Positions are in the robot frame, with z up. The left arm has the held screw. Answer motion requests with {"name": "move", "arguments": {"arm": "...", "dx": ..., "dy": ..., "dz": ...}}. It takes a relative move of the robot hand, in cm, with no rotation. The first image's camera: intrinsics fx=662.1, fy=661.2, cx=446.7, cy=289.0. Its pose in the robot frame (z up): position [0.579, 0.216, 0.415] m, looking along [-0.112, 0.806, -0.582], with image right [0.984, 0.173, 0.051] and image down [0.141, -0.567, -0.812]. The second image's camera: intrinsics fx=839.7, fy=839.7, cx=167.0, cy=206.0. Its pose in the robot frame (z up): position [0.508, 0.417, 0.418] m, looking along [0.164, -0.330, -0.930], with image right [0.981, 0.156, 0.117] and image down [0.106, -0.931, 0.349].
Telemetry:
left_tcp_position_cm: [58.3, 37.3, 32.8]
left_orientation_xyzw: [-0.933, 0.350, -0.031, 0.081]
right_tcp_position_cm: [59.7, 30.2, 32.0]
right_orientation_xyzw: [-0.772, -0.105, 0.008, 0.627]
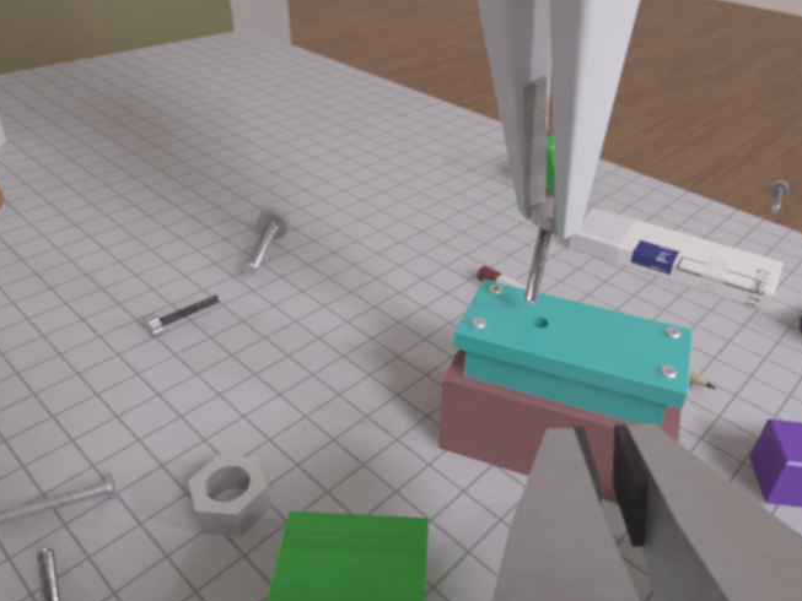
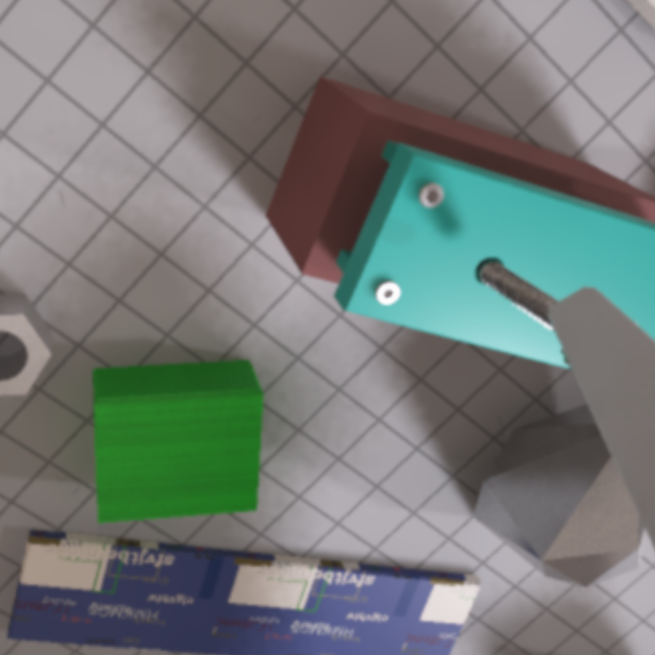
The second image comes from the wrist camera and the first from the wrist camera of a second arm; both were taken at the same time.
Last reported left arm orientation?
[-0.933, 0.350, -0.031, 0.081]

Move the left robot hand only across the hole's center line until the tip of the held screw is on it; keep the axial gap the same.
{"name": "move", "arguments": {"arm": "left", "dx": 0.4, "dy": -0.2, "dz": 0.0}}
